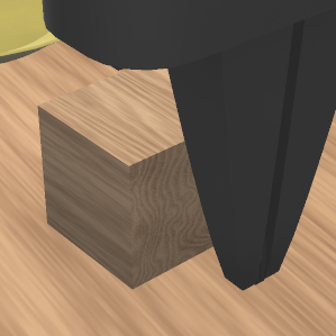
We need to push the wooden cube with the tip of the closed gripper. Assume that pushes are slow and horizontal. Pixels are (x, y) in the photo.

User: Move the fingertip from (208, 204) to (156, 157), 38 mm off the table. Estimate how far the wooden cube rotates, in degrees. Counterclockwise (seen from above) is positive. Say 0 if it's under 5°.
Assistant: 0
